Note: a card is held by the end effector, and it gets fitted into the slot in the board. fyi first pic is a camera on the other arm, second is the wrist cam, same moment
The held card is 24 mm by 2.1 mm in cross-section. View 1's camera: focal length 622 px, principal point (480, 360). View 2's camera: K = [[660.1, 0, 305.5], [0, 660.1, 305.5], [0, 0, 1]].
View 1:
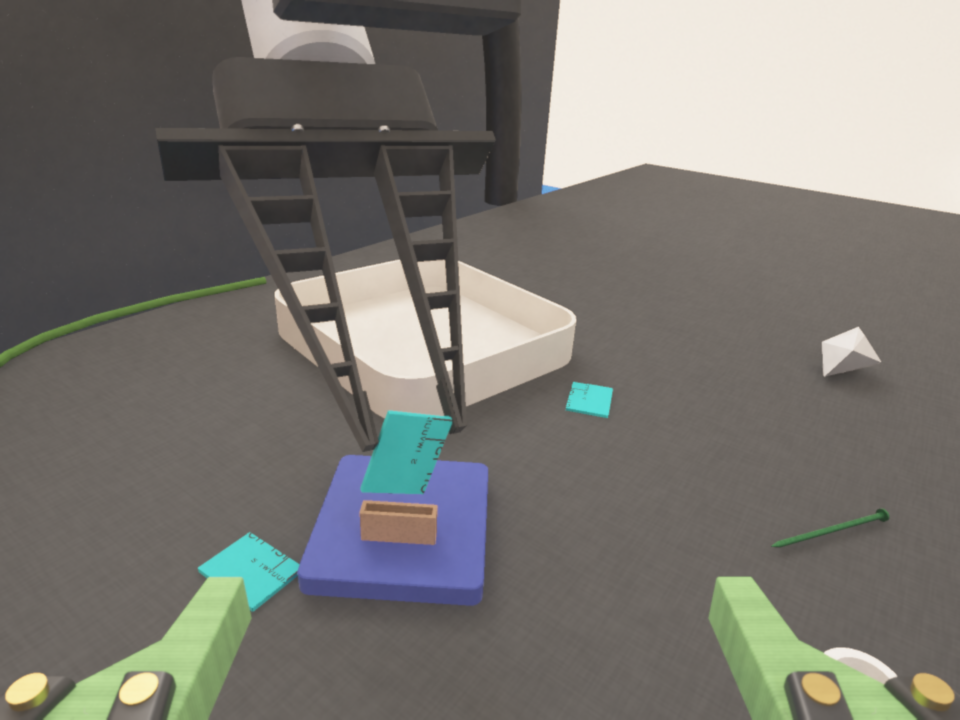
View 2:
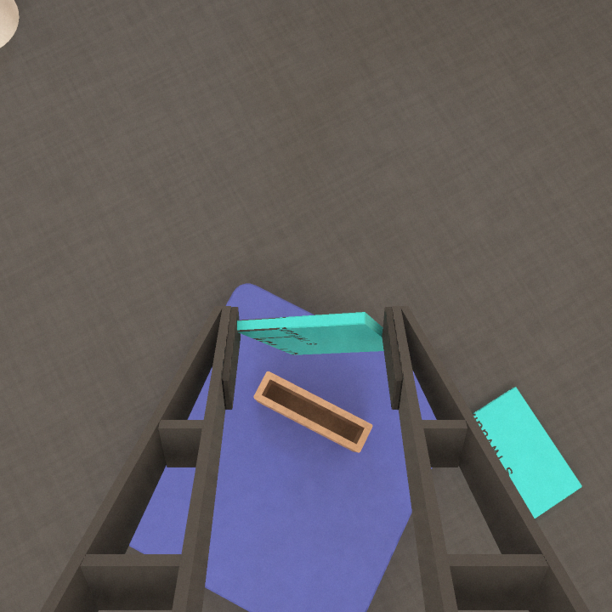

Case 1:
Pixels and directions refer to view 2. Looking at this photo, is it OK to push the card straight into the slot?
Not yet. Tilt the card's tail end 19 degrees to the right, pivoting on its bottom. Twist it 27 degrees clockwise, as seen from its tail end. Shift the card 6.4 mm to the left and 12.9 mm toward the bottom of the picture. Then slide it straight in.
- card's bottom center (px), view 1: (392, 491)
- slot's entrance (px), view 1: (398, 509)
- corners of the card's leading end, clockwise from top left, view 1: (360, 489), (421, 491), (423, 494), (361, 492)
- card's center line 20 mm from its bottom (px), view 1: (410, 444)
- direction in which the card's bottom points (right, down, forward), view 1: [-0.35, 0.88, 0.32]
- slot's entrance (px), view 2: (312, 411)
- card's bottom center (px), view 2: (344, 348)
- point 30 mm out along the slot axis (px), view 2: (317, 404)
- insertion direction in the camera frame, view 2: [-0.02, 0.20, 0.98]
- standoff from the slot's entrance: 20.5 mm
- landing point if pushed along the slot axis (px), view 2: (338, 359)
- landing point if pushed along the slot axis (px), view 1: (393, 535)
